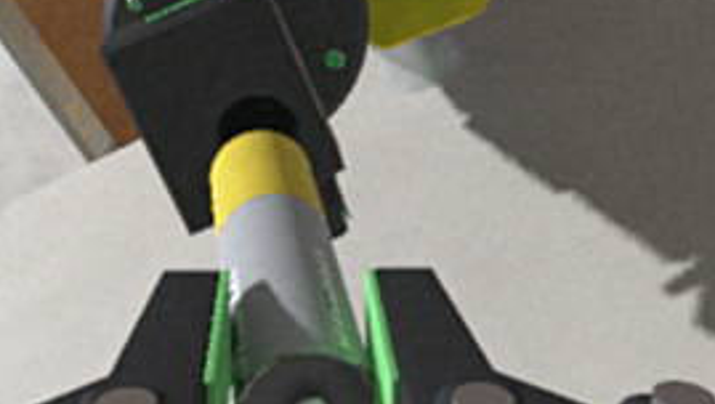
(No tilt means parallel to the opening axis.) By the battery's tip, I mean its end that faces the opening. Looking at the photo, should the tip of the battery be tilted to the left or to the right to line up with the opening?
To the right.
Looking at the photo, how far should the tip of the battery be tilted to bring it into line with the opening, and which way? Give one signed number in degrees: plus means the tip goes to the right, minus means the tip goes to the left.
4°
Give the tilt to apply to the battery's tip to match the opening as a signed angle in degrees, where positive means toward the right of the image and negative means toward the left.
+4°
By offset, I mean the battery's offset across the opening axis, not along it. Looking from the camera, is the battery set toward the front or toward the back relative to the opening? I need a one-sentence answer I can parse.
It is set toward the front.
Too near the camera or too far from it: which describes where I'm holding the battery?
Too near the camera.
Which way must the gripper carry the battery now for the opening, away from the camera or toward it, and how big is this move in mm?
Away from the camera, 3.7 mm.
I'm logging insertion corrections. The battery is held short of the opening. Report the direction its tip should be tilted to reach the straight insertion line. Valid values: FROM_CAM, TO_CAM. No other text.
FROM_CAM
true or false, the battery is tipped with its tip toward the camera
true
